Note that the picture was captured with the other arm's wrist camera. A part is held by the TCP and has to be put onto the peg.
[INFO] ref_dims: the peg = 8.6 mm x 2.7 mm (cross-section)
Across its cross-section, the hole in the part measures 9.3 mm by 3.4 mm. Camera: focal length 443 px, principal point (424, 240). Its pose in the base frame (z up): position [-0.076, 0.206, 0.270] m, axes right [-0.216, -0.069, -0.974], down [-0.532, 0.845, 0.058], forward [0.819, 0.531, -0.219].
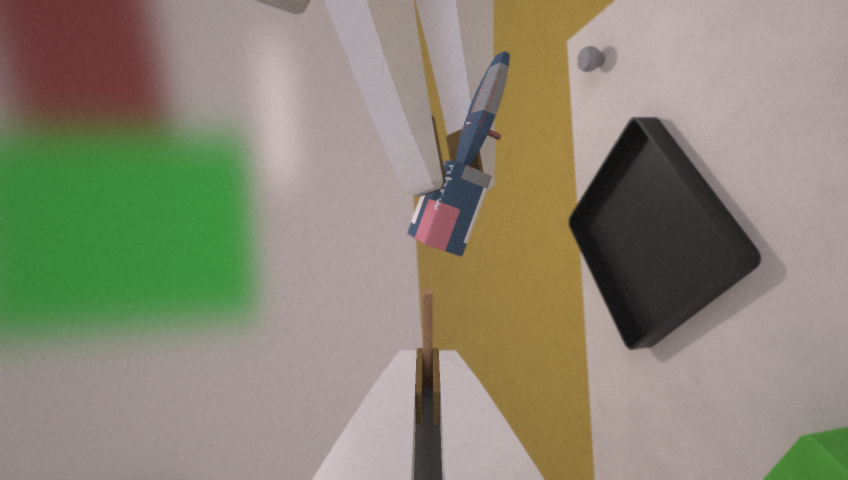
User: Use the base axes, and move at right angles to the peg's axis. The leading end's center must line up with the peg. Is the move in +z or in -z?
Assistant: +z

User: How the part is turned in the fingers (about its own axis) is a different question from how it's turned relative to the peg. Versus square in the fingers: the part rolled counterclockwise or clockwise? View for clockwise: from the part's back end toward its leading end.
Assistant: Clockwise

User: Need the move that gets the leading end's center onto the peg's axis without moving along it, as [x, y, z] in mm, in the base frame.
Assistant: [-0.2, -0.2, 1.7]

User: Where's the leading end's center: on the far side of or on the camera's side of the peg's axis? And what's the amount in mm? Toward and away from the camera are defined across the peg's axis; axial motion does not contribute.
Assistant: 0.6 mm to the far side

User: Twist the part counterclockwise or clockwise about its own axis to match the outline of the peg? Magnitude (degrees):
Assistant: 19° clockwise

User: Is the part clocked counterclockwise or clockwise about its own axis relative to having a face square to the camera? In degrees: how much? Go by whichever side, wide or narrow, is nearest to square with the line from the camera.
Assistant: 22° counterclockwise

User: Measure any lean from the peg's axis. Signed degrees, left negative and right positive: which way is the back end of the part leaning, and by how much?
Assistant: +20°

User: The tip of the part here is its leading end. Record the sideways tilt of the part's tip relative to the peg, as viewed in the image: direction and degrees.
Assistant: Left, 20°

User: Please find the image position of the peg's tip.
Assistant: (427, 291)

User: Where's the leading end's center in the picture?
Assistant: (433, 245)

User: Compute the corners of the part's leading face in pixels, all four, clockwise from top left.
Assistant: (406, 234), (440, 245), (463, 257), (424, 244)

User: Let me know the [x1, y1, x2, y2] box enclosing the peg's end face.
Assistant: [422, 288, 432, 294]

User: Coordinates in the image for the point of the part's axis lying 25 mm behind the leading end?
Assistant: (464, 159)

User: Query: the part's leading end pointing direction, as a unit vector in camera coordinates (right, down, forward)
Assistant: [-0.34, 0.94, 0.05]

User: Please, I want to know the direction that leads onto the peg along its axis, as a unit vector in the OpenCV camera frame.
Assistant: [0.00, 1.00, 0.08]

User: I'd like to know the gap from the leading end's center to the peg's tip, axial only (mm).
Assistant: 12.8

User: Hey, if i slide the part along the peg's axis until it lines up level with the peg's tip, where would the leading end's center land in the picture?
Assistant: (433, 290)
